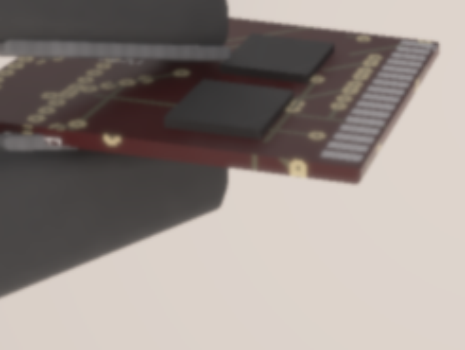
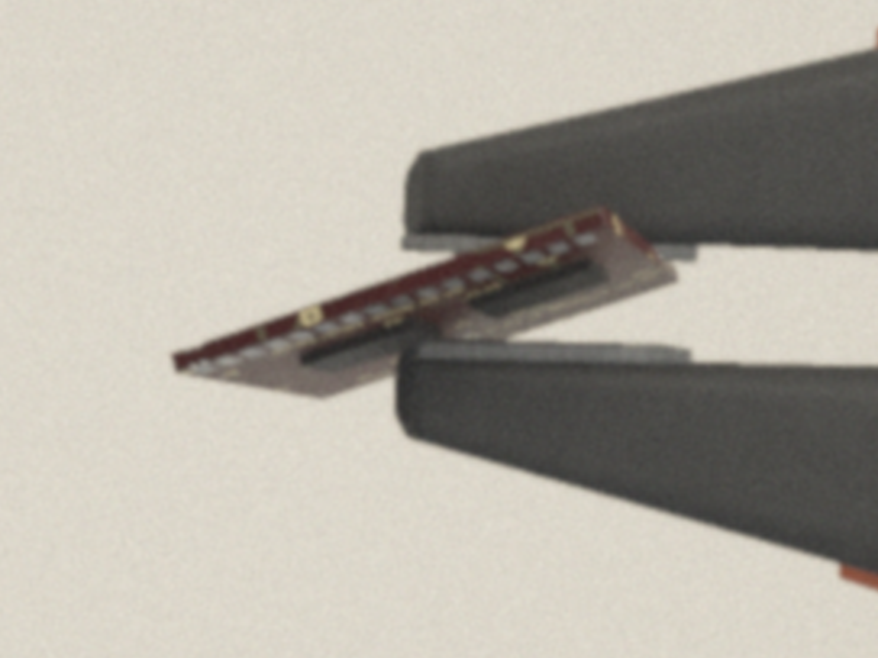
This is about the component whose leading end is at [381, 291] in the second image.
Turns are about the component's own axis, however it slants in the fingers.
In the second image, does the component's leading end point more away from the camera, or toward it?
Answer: Toward
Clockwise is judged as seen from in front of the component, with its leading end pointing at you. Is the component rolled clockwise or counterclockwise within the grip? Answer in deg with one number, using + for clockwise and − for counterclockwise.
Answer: -21.5
